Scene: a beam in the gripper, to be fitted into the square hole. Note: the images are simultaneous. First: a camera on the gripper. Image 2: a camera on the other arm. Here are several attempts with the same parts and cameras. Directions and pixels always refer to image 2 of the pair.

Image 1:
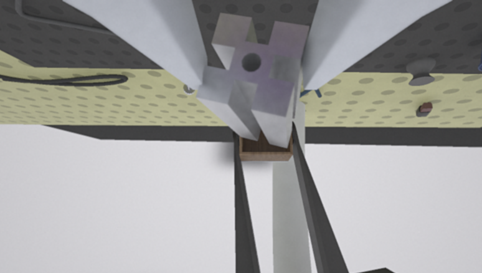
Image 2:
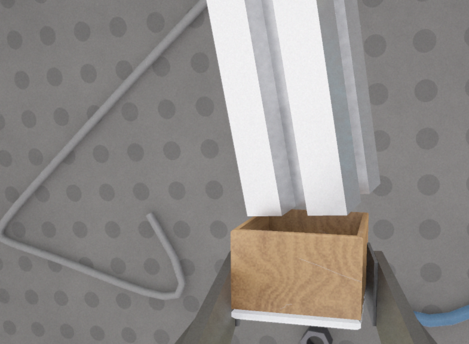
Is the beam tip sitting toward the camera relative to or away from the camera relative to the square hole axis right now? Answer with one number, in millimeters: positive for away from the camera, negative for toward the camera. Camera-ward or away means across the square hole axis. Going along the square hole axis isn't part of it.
4.0

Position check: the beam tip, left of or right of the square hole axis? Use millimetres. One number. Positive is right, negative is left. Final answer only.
2.9

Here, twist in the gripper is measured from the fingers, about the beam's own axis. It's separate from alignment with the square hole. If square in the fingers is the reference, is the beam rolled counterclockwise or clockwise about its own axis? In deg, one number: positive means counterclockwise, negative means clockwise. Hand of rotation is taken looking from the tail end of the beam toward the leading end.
-15.1

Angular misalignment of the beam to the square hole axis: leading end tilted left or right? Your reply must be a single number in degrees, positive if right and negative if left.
9.6

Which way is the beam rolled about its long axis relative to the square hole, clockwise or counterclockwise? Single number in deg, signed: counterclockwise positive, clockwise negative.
-15.6
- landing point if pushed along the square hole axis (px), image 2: [316, 217]
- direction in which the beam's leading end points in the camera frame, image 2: [0.16, 0.97, 0.19]

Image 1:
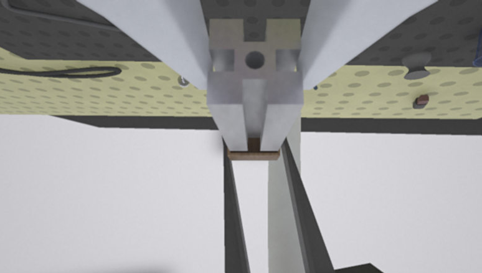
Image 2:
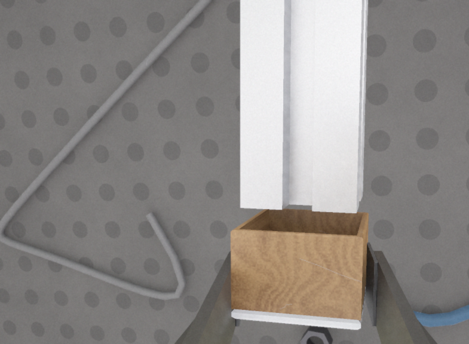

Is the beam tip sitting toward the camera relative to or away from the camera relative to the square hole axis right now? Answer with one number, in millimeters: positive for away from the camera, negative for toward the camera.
0.0

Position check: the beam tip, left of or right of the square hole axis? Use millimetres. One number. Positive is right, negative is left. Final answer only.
0.0

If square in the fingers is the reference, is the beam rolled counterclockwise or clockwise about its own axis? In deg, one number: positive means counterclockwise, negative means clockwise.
0.0

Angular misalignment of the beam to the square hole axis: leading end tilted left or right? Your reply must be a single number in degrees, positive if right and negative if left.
0.0

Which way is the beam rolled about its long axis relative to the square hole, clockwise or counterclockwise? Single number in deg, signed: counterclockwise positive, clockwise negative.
0.0
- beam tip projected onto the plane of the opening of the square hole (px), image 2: [306, 220]
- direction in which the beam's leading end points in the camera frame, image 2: [-0.01, 1.00, 0.10]

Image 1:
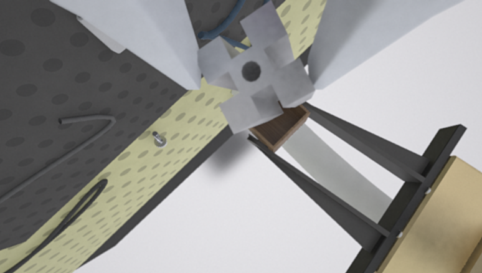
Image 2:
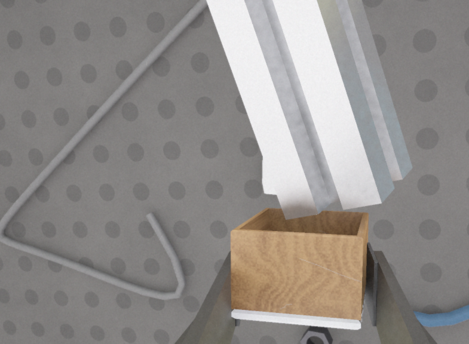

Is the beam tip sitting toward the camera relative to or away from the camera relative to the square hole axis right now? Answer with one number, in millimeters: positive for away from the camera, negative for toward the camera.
5.6

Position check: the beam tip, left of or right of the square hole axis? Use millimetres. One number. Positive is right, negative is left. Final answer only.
12.8

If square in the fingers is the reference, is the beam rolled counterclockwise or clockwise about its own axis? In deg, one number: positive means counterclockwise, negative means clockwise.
28.1

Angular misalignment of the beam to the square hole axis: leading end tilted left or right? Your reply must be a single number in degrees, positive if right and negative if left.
19.4

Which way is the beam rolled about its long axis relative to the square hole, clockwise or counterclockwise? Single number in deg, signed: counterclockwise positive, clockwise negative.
-19.5
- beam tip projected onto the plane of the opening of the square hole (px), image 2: [350, 217]
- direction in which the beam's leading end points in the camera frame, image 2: [0.32, 0.93, 0.16]
